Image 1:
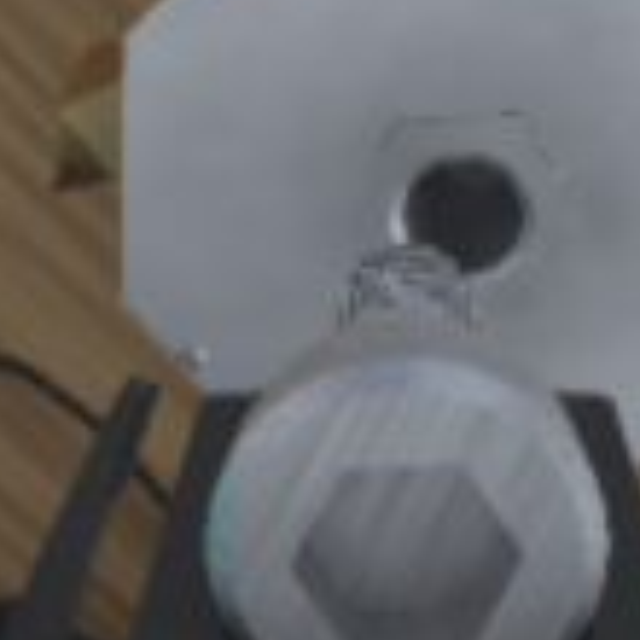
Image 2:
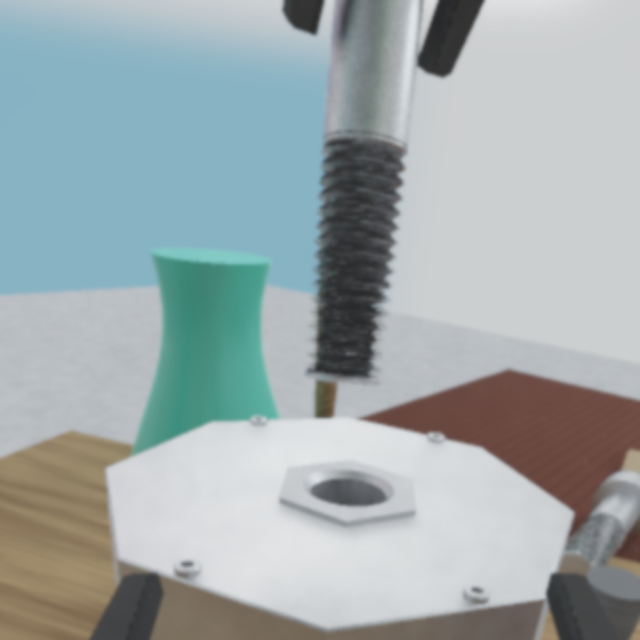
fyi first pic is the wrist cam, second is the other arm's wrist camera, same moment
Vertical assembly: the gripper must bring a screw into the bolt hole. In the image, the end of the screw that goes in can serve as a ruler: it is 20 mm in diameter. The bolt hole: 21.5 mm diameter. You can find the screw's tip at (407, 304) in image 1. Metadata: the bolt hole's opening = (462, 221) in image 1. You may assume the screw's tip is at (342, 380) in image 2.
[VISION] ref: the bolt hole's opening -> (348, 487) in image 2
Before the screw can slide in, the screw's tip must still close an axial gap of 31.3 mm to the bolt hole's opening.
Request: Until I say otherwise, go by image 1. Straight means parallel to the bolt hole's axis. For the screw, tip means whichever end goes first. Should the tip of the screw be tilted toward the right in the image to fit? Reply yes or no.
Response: yes

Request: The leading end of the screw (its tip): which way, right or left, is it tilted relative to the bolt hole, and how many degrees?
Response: Left, 3.2°
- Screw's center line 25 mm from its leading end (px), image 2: (352, 273)
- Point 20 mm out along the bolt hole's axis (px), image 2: (355, 417)
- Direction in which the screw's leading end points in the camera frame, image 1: [0.00, -0.17, 0.98]
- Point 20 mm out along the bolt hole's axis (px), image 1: (455, 257)
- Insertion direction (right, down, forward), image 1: [0.10, -0.34, 0.93]
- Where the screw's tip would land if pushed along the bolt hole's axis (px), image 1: (424, 241)

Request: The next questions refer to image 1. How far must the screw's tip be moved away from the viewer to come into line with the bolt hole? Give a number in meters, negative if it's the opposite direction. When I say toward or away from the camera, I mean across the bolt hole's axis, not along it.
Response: -0.005

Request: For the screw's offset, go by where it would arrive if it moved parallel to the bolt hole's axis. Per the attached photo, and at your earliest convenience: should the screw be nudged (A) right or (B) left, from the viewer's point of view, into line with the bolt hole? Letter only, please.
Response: A
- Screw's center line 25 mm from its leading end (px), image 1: (407, 338)
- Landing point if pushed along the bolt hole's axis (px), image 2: (333, 495)

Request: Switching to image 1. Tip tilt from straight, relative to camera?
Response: 11.1° away from the camera.
